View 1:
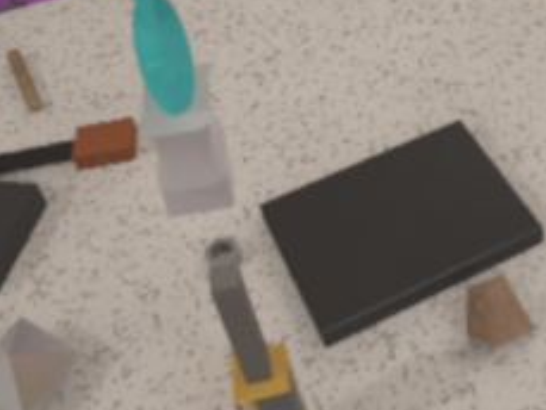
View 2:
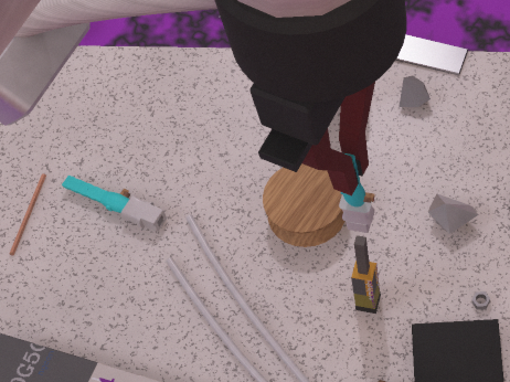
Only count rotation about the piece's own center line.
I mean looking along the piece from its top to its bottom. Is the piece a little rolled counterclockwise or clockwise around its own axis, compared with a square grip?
Counterclockwise

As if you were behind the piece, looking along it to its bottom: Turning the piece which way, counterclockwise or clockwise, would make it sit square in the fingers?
Clockwise

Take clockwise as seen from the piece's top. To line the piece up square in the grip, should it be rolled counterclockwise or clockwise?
Clockwise

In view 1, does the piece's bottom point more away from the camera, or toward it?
Away

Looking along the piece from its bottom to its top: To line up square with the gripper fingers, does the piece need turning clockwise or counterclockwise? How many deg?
Counterclockwise, 12°
